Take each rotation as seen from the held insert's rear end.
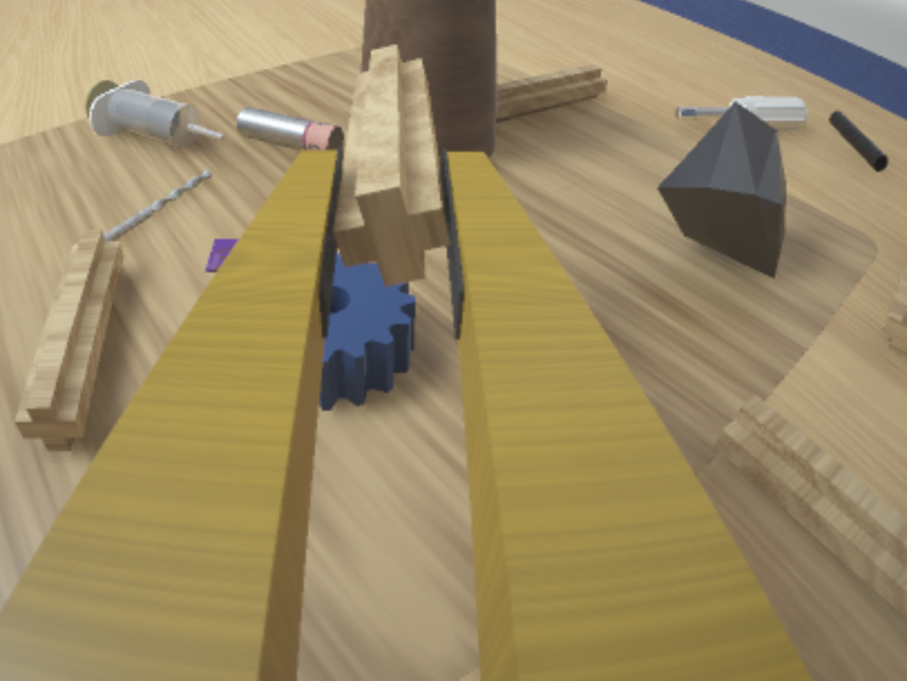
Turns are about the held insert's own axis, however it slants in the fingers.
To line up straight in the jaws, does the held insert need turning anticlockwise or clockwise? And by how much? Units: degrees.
Clockwise, 15°
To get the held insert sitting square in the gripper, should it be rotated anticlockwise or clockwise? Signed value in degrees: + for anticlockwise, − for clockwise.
-15
